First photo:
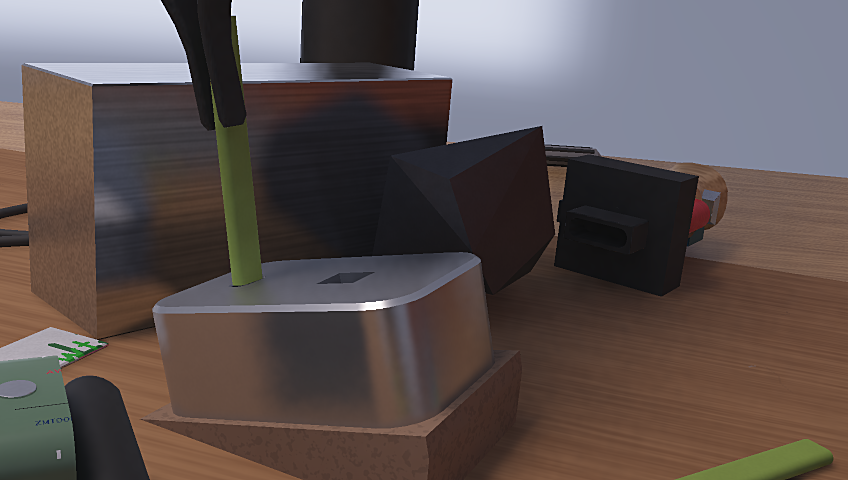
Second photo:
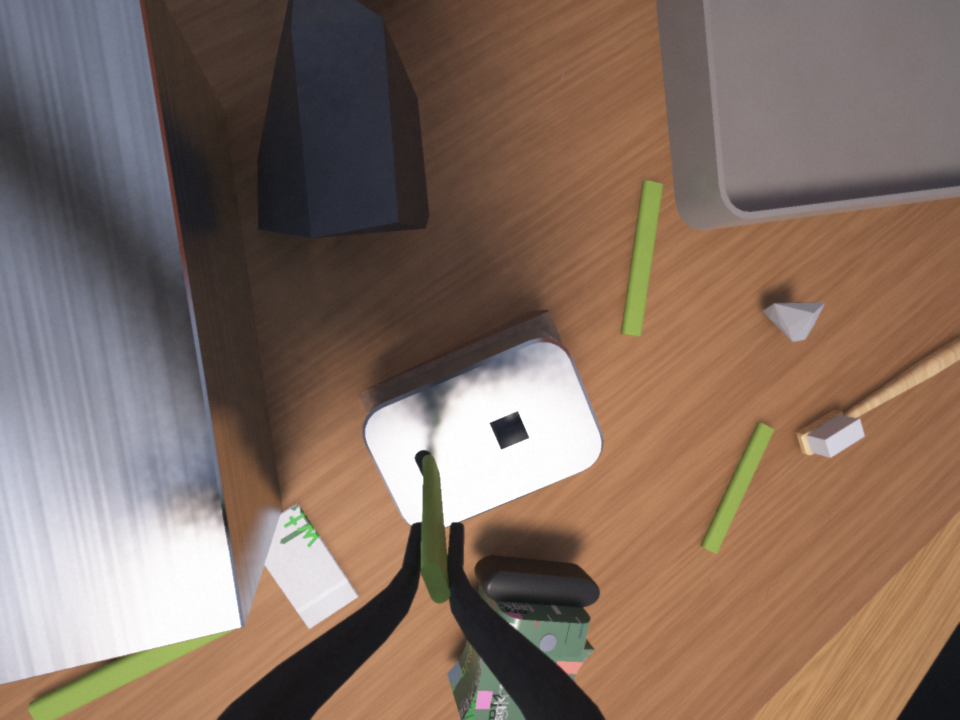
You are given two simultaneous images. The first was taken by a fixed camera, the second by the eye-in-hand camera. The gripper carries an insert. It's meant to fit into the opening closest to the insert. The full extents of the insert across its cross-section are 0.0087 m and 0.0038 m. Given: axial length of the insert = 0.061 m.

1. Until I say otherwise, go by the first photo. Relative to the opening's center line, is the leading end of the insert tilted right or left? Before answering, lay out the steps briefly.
Leading end at [247, 281]
30 mm back along its center line: [234, 155]
If it were straight, that would be at [224, 156]
The difference has a component of 9.5 px right
At about 4.4 px/mm, that's 9.5 / 4.4 = 2.2 mm
Its back end leans asin(2.2 / 30) = 4° that way, so its leading end points left
Answer: Left
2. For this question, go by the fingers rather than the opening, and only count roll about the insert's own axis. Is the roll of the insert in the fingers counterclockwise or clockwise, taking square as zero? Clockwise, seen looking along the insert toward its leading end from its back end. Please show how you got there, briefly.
Across its leading end, its midline runs from [241, 280] to [253, 281]
Square in the fingers, that would run from [243, 280] to [251, 282]
So it's rolled about 20° counterclockwise
Answer: Counterclockwise
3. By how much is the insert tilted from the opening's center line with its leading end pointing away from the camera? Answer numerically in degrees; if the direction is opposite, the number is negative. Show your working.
If it were straight, the insert would be seen about 80° from end-on
It's seen about 77° from end-on
Its back end leans 80 - 77 = 3° toward the camera, so its leading end points away from the camera
Answer: 3
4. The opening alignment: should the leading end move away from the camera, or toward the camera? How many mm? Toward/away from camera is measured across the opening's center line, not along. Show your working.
The first photo: leading end at [247, 281], opening at [247, 281]
The second photo: leading end at [431, 467], opening at [426, 465]
Let g be the gap along the axis, d the offset away from the first photo's camera, and s the offset to the right in the first photo
s ≈ 0.1 mm
In the first photo it looks 0.0 mm out along the axis: 0.98 g + 0.18 d = 0.0
In the second photo it looks 1.7 mm across the axis (right is positive): -0.96 d + 0.29 s = 1.7
Solving: g = 0.3 mm, d = -1.7 mm
Answer: Away, 1.7 mm
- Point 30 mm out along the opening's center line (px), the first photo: [224, 157]
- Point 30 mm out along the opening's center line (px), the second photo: [418, 512]
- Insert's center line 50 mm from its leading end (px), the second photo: [434, 551]
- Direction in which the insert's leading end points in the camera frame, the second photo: [-0.09, -0.14, 0.99]
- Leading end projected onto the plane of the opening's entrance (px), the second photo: [431, 467]
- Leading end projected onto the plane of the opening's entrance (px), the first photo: [248, 282]
